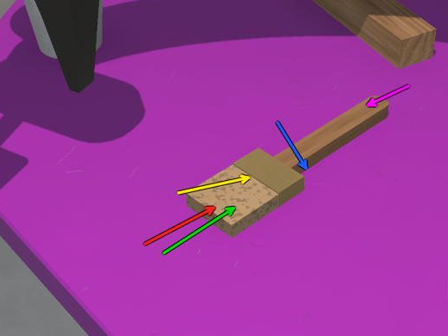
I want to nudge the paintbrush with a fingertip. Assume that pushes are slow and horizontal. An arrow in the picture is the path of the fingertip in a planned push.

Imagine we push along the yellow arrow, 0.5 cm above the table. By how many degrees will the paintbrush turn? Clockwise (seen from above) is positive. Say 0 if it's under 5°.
-11
